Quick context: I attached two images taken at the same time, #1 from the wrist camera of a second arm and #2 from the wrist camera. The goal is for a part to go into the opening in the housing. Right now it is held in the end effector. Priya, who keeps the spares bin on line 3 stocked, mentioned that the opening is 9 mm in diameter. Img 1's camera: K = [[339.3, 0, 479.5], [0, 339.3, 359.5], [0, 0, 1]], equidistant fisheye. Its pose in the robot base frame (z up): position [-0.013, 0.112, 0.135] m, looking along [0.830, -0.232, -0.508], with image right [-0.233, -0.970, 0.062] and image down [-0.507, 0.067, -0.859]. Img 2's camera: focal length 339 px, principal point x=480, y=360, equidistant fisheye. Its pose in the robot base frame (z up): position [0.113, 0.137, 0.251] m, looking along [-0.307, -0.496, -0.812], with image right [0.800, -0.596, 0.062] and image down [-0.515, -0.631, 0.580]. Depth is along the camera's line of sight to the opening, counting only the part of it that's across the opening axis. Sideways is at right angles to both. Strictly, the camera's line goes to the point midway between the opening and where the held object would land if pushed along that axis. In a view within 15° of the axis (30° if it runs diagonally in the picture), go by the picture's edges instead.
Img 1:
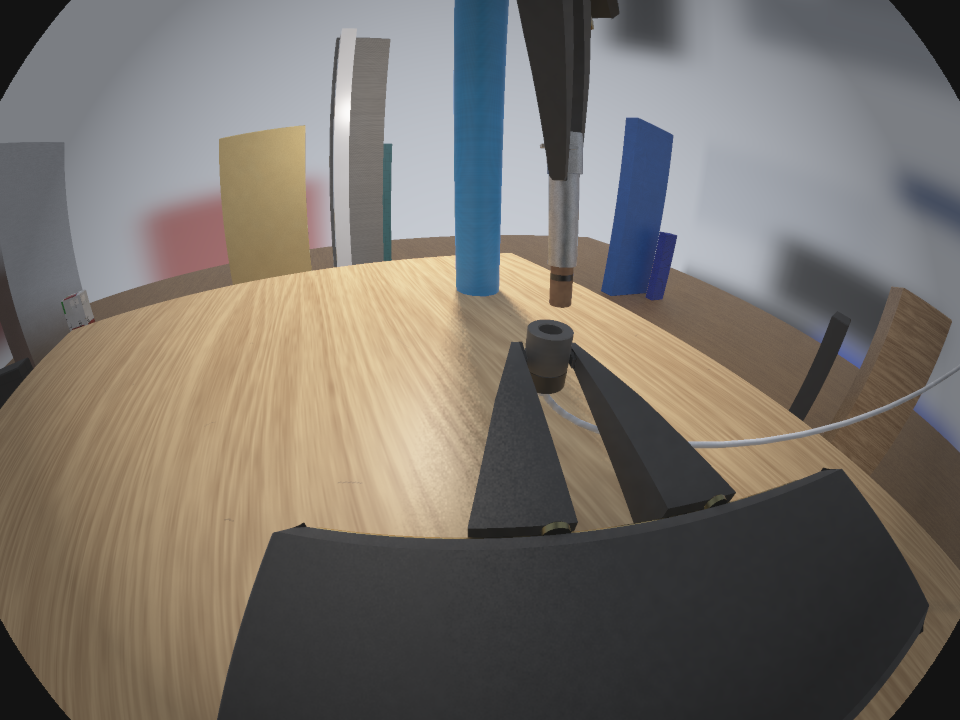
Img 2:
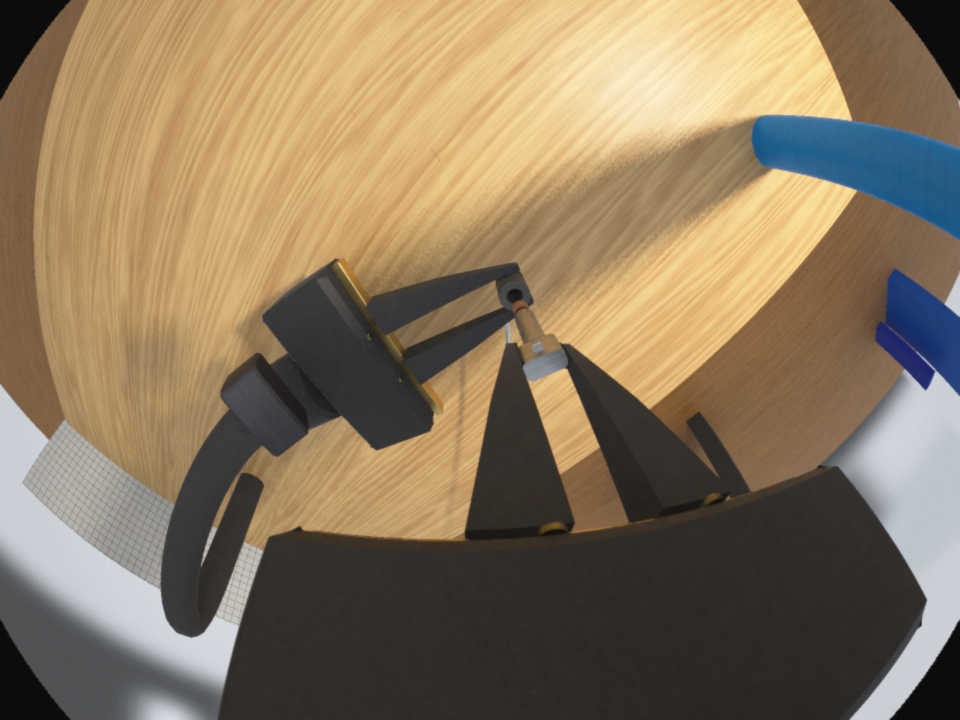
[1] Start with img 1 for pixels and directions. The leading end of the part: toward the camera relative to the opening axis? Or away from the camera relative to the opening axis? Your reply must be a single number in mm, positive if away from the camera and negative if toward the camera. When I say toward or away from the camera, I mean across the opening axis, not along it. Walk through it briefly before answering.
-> Img 1: leading end at x=560, y=304, opening at x=550, y=328
Img 2: leading end at x=520, y=307, opening at x=514, y=296
Let g be the gap along the axis, d the offset away from img 1's camera, and s the offset to the right in img 1
s ≈ 2.2 mm
In img 1 it looks 9.3 mm out along the axis: 0.91 g + 0.42 d = 9.3
In img 2 it looks 0.7 mm across the axis (right is positive): 0.98 d - 0.19 s = 0.7
Solving: g = 9.7 mm, d = 1.1 mm
Answer: 1.1
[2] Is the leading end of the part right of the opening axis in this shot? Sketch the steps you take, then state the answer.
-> Leading end at x=560, y=304, opening at x=550, y=328
Gap along the axis ≈ 9.7 mm
Pushed straight in, it lands at x=556, y=328
Its miss has a component of 5.9 px right
Scale that way ≈ 2.65 px/mm
Offset = 5.9 / 2.65 = 2.2 mm
Answer: Yes
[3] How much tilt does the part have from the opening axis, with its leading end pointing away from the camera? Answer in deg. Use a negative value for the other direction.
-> -1
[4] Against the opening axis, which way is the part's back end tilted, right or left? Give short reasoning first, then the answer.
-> Leading end at x=560, y=304
30 mm back along its center line: x=563, y=221
If it were straight, that would be at x=569, y=222
The difference has a component of 6.0 px left
At about 2.96 px/mm, that's 6.0 / 2.96 = 2.0 mm
Its back end leans asin(2.0 / 30) = 4° that way, so its leading end points right
Answer: Left
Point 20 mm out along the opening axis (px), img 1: x=557, y=277
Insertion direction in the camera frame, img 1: [-0.03, 0.86, 0.51]
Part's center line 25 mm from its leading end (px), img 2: x=528, y=326
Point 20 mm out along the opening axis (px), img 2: x=520, y=312
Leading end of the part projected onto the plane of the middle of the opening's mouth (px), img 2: x=517, y=299
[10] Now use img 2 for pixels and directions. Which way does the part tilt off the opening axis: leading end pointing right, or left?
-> Left
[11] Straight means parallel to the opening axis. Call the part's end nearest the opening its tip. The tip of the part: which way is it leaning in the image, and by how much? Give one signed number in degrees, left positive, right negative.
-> 2°
